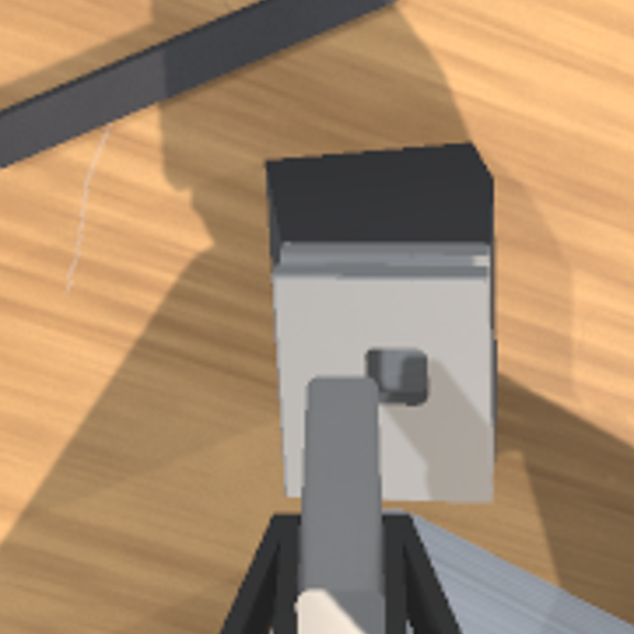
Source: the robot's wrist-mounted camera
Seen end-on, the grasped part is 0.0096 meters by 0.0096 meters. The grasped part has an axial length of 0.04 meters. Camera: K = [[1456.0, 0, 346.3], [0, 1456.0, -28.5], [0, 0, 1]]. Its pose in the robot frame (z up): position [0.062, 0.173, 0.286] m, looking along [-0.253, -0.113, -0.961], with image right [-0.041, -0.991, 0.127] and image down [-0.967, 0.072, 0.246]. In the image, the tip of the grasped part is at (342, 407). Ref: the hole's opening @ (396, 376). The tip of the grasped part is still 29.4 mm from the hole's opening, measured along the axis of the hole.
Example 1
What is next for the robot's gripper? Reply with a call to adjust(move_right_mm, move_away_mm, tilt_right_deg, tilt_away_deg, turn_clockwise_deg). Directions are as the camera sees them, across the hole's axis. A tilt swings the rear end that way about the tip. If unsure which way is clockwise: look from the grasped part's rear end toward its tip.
adjust(7.0, 11.3, -7, -2, -3)

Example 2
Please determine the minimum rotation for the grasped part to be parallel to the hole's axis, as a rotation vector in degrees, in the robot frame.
[-6, 3, -1]

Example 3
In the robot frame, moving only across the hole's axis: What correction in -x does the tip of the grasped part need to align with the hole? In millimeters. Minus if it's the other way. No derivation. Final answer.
12.4

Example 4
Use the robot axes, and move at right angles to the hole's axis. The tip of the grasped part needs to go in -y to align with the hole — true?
yes

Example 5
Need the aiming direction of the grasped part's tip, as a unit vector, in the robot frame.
[0.05, -0.13, -0.99]

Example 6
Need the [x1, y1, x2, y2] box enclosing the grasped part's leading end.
[306, 376, 377, 437]

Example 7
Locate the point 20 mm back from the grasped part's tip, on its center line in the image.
(341, 504)

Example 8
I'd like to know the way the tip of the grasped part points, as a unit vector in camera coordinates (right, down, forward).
[0.00, -0.31, 0.95]

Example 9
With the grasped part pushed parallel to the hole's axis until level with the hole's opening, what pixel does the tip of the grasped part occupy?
(363, 304)
